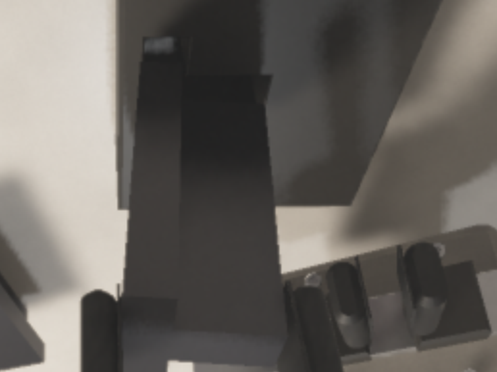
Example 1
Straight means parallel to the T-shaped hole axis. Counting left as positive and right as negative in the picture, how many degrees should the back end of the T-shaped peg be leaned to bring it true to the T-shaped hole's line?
-6°
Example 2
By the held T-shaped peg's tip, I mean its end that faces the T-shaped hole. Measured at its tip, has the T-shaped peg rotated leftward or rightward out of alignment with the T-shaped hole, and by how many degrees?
Rightward, 6°
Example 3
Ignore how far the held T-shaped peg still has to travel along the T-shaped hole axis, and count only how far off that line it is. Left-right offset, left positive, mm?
2 mm
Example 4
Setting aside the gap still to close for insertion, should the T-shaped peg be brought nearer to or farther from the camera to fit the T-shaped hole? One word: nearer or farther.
nearer
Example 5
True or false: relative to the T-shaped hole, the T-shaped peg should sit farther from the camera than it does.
False
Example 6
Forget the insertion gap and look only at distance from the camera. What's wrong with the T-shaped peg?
Too far from the camera.
